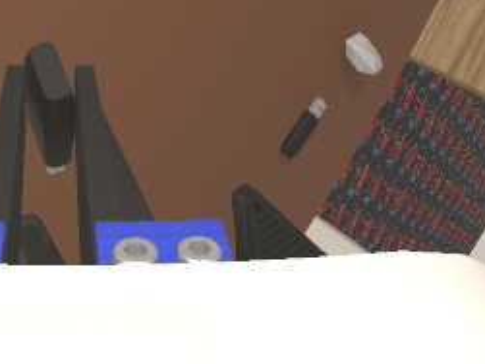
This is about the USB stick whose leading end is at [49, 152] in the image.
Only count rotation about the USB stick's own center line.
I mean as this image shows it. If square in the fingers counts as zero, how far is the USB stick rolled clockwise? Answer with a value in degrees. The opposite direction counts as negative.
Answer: -18.8
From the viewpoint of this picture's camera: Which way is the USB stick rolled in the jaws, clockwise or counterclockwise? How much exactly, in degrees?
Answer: Counterclockwise, 18.8°
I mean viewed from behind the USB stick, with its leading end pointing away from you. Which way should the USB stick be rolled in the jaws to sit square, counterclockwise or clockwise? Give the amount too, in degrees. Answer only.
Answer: Clockwise, 18.8°
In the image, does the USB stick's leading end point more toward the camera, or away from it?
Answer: Away
